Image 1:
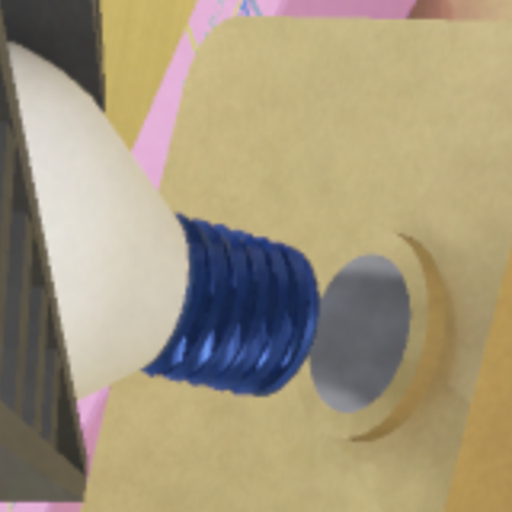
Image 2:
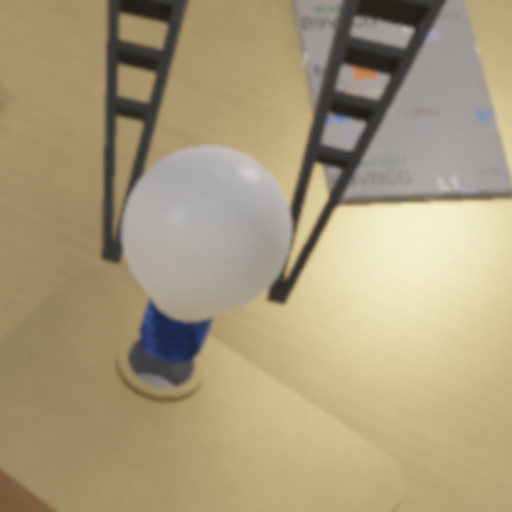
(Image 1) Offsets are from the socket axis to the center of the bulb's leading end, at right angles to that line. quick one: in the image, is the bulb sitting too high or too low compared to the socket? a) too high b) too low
b
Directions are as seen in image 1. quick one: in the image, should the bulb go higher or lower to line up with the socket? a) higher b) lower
a
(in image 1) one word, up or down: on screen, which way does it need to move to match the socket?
up
